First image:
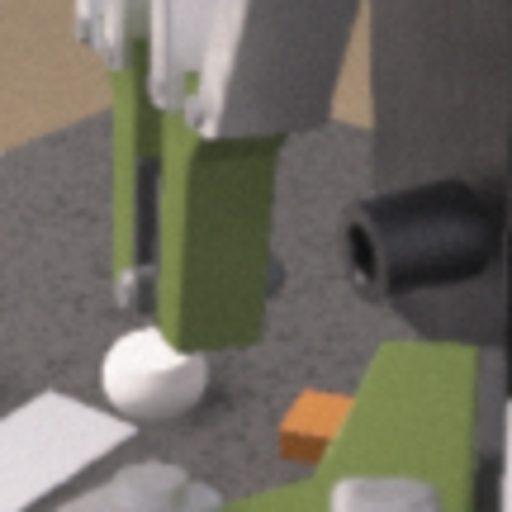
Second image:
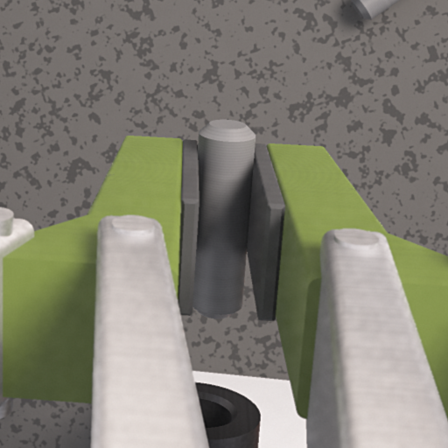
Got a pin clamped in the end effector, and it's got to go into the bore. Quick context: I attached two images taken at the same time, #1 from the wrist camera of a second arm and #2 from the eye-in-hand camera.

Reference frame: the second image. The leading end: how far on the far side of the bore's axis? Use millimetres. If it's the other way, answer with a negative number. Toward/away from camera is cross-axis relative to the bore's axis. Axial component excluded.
+0.4

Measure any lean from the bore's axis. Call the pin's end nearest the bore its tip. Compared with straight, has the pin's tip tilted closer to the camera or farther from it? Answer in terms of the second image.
Farther from the camera.
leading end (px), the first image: (279, 273)
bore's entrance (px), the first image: (361, 254)
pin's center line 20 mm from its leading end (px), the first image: (179, 286)
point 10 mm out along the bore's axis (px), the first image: (314, 267)
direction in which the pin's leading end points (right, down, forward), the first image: [0.86, -0.12, 0.49]
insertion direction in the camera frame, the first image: [0.88, -0.25, 0.42]
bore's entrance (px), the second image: (197, 408)
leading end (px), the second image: (214, 310)
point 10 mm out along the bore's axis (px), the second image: (201, 349)
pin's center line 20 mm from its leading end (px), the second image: (223, 192)
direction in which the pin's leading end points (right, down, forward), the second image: [-0.04, 0.97, 0.24]
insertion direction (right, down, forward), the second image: [-0.06, 0.99, 0.10]
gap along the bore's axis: 16.4 mm
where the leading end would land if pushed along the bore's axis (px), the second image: (207, 408)
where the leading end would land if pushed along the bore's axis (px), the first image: (357, 253)

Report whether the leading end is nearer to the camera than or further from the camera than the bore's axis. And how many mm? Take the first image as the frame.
further, 1.7 mm

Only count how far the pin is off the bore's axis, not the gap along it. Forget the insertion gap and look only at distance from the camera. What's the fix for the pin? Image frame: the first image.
Move it toward the camera.
